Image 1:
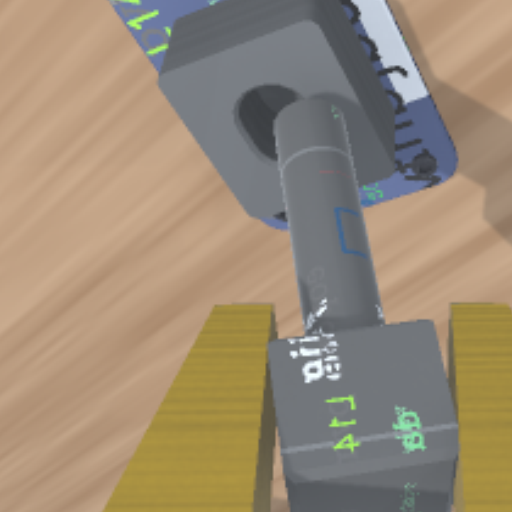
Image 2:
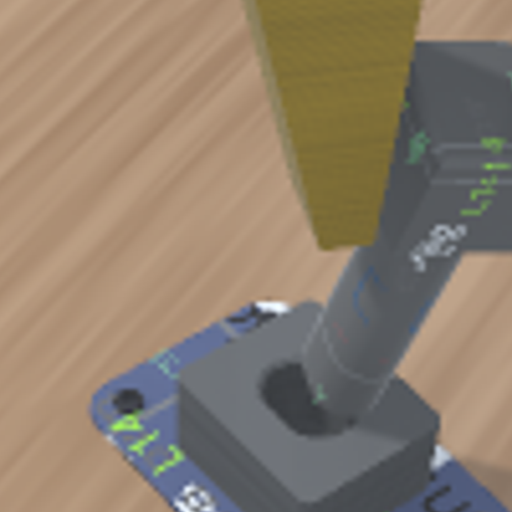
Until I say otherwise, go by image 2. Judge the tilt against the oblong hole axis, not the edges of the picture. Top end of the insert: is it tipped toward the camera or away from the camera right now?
toward
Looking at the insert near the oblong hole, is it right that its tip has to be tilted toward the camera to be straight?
Yes
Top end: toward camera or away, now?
toward
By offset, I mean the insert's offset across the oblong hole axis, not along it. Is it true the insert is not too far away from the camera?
No
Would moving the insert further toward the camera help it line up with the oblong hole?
Yes
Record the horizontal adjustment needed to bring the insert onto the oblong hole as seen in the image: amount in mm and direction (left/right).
3.6 mm left
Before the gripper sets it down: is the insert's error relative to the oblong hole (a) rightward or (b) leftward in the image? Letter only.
a
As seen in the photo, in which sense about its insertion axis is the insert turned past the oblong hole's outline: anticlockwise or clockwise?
clockwise
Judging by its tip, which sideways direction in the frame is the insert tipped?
Left
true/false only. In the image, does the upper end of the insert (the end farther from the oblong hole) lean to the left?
false
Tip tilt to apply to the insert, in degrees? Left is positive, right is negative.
-13°
